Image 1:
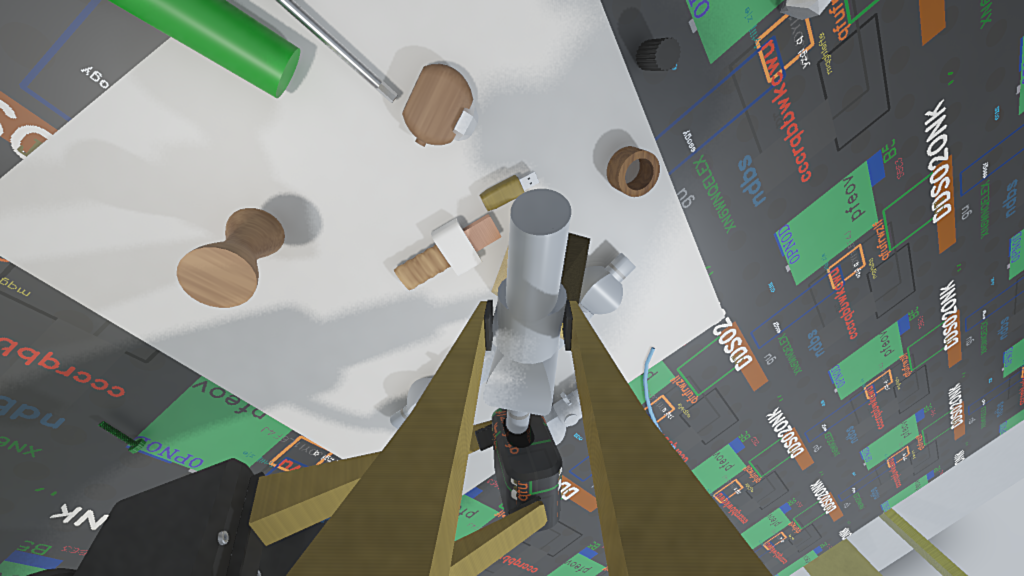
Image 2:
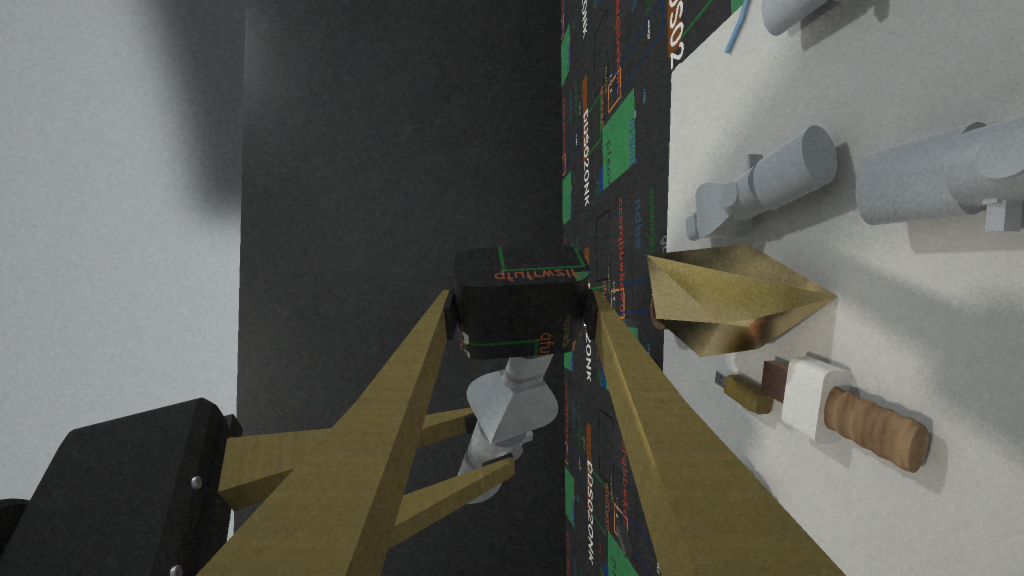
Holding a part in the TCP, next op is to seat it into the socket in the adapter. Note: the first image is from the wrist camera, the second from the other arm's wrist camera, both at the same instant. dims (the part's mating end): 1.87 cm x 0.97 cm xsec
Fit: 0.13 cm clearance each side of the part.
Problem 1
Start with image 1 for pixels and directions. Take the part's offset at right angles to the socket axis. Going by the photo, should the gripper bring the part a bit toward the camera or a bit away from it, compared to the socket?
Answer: A bit toward the camera, 3.2 mm.
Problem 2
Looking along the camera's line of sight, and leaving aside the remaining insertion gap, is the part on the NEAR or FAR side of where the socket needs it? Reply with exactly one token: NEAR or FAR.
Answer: FAR
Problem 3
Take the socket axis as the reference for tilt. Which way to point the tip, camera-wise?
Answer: Toward the camera.
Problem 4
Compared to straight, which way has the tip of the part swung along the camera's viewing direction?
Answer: Away from the camera
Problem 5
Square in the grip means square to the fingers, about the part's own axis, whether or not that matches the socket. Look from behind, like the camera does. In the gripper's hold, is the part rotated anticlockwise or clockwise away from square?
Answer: It's rotated clockwise by 9 degrees.
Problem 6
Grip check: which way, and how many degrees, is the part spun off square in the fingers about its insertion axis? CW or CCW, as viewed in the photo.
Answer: CW 9°
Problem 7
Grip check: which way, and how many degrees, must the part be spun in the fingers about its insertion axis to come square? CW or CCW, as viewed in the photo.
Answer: CCW 9°
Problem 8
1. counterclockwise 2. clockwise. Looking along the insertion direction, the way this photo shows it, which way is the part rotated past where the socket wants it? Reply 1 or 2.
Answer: 2
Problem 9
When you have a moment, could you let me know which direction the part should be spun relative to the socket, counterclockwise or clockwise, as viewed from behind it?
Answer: Counterclockwise
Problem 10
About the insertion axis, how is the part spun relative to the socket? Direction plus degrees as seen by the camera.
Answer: CW 23°
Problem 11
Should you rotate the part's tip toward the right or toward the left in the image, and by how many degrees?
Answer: Toward the right, 4°
